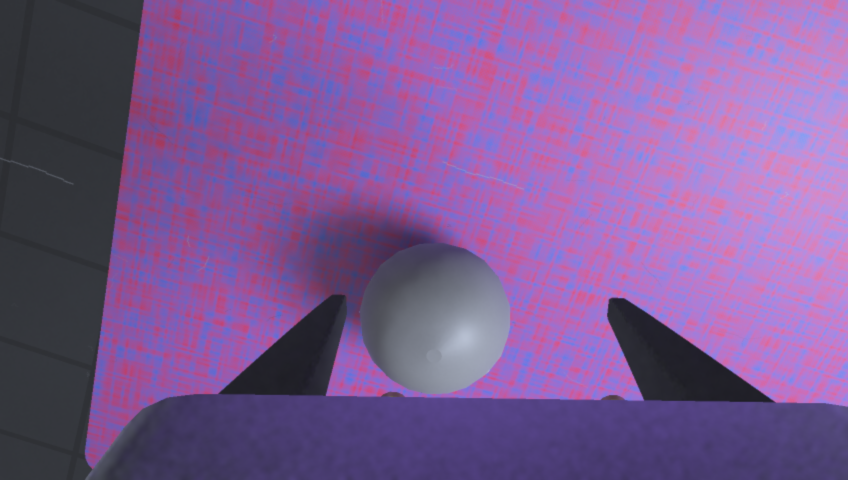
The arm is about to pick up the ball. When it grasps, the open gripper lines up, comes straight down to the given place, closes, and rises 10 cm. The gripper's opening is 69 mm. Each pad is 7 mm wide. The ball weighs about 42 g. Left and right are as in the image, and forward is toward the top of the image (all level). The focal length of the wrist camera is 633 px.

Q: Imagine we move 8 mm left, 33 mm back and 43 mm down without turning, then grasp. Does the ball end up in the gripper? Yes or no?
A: Yes

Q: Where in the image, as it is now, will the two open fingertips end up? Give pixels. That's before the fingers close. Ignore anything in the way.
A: (345, 333) and (544, 336)

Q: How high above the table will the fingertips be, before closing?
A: 27 mm

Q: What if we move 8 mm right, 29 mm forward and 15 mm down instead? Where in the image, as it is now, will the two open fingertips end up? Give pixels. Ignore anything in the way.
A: (379, 185) and (634, 187)

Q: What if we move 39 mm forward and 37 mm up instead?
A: (310, 204) and (678, 207)

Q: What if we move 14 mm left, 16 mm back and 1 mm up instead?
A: (297, 358) and (550, 361)

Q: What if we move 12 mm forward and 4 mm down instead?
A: (346, 256) and (608, 259)
